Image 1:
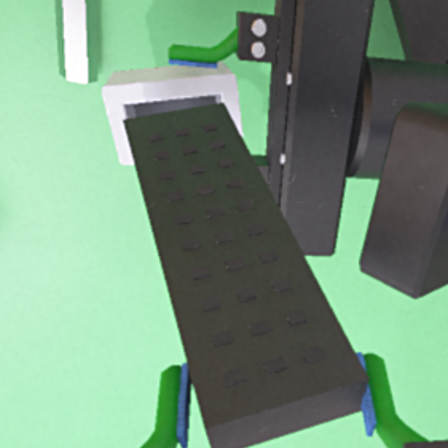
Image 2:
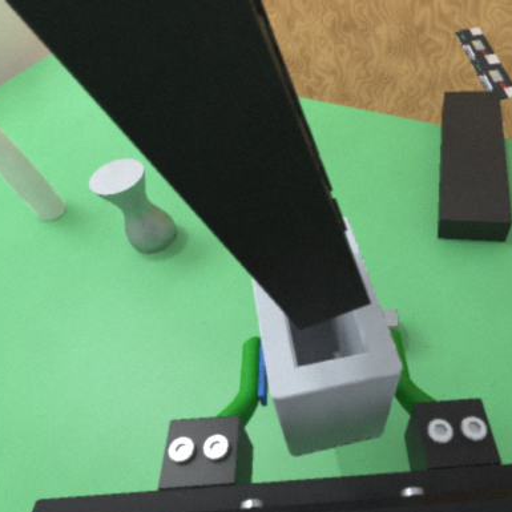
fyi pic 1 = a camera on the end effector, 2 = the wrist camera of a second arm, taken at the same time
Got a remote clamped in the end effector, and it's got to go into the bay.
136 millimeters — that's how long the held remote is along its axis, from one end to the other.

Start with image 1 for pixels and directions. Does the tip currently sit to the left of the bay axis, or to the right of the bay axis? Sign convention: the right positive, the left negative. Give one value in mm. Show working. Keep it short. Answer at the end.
Tip at [177, 129], bay at [177, 120]
Gap along the axis ≈ 17.7 mm
Pushed straight in, it lands at [176, 120]
Its miss has a component of 0.0 px to the left
Scale that way ≈ 2.4 px/mm
Offset = 0.0 / 2.4 = 0.0 mm
So: 0.0
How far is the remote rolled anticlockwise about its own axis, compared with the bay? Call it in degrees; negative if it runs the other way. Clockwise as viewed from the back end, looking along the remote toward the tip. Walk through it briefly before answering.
Across its tip, its midline runs from [127, 138] to [226, 121]
Matched to the bay, that would run from [127, 137] to [226, 122]
So it's rolled about 1° anticlockwise
So: 1
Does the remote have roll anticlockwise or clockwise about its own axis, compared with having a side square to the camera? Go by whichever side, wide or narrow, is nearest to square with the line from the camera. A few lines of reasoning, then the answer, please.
Across its tip, its midline runs from [127, 138] to [226, 121]
Square to the camera, that would run from [130, 146] to [224, 113]
So it's rolled about 10° clockwise
So: clockwise
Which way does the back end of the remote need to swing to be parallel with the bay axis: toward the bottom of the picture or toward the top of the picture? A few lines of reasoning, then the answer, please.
Tip at [177, 129]
50 mm back along its center line: [206, 205]
If it were straight, that would be at [181, 166]
The difference has a component of 43.1 px toward the bottom of the picture
At about 3.11 px/mm, that's 43.1 / 3.11 = 13.9 mm
Its back end leans asin(13.9 / 50) = 16° that way, so its tip points toward the top of the picture
So: up
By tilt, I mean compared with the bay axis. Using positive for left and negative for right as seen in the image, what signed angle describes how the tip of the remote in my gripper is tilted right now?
8°
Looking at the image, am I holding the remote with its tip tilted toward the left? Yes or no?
Yes
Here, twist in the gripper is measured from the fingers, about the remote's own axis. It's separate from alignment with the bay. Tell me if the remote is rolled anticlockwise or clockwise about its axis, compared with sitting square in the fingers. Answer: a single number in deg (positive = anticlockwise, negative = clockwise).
0
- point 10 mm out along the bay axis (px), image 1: [177, 126]
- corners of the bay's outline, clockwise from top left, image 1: [123, 104], [221, 94], [226, 136], [133, 146]
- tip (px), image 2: [312, 243]
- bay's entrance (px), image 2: [314, 292]
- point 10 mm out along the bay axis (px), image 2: [313, 266]
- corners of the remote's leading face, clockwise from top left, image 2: [264, 194], [322, 169], [371, 304], [299, 330]
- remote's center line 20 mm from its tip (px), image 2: [278, 181]
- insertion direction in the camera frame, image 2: [0.01, 0.56, 0.83]
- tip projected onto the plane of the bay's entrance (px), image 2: [315, 292]
